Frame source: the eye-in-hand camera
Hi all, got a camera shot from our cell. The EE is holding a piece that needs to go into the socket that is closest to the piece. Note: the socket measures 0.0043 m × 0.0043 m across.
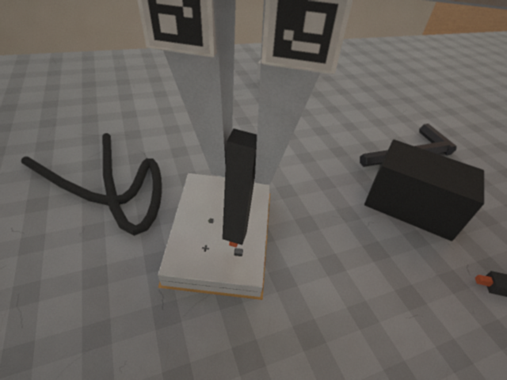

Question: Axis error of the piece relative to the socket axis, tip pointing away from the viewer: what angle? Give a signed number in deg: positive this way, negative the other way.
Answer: -2
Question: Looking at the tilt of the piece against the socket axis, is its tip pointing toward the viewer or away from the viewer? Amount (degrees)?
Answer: toward, 2 deg
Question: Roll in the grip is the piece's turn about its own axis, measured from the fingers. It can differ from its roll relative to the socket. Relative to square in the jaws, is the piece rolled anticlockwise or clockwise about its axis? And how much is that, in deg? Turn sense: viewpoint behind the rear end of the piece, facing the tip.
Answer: Can't tell exactly from this view: probably between 21 deg clockwise and 12 deg anticlockwise. A closer look or another angle would help.
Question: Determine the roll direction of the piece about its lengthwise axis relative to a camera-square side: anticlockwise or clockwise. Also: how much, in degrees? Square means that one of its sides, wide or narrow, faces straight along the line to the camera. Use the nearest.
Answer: Can't tell exactly from this view: somewhere between 36 deg clockwise and 3 deg clockwise. A closer look or another angle would help.
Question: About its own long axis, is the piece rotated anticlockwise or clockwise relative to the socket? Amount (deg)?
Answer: Unclear from this view: probably between 23 deg clockwise and 10 deg anticlockwise. I'd look again from closer, or from another side.
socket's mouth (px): [238, 252]
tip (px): [233, 243]
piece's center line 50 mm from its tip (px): [241, 167]
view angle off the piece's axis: 31 deg
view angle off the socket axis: 28 deg
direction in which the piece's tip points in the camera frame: [-0.10, 0.65, 0.75]
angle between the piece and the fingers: 4 deg
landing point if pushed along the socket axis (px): [233, 252]
